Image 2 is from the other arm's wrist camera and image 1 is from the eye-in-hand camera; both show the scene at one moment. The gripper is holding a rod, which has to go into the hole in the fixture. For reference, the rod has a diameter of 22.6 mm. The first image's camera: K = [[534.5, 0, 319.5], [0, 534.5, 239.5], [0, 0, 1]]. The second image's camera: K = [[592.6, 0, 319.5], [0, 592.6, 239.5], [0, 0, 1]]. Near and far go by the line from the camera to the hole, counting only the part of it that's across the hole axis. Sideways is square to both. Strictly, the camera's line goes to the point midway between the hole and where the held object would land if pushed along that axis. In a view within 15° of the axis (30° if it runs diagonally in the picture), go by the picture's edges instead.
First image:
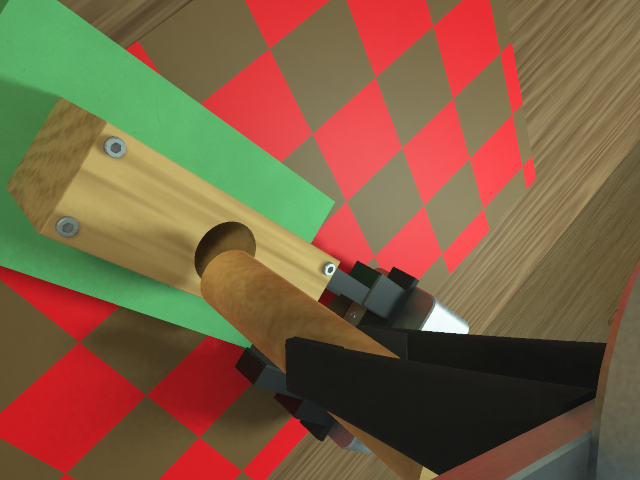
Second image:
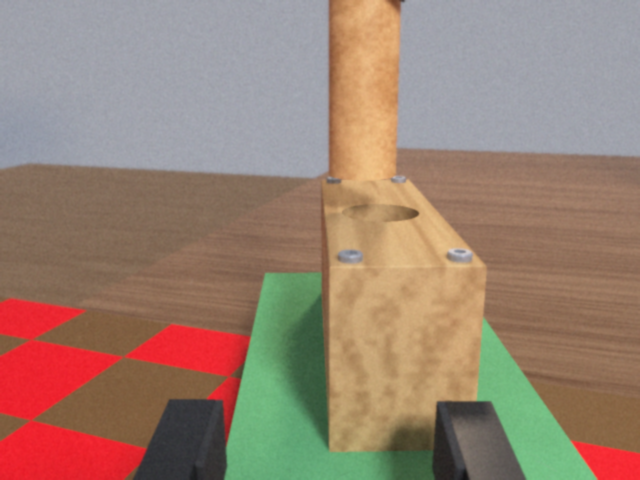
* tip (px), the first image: [229, 279]
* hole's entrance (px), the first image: [226, 254]
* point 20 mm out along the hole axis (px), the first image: [254, 274]
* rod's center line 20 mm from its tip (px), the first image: [259, 302]
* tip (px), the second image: [362, 174]
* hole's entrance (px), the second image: [380, 212]
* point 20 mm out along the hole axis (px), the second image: [381, 153]
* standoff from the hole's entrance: 12.7 mm
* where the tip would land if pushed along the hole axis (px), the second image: [361, 210]
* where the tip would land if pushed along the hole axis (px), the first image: [212, 266]

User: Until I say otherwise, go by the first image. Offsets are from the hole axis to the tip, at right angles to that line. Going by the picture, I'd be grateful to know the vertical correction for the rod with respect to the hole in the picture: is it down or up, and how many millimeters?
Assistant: Up, 6.6 mm

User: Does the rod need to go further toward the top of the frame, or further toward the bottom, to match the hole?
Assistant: Further toward the top

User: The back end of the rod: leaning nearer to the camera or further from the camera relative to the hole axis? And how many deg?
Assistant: further, 1°

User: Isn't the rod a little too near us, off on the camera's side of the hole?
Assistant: Yes

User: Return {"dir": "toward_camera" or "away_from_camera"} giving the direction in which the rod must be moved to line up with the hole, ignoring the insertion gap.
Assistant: {"dir": "away_from_camera"}
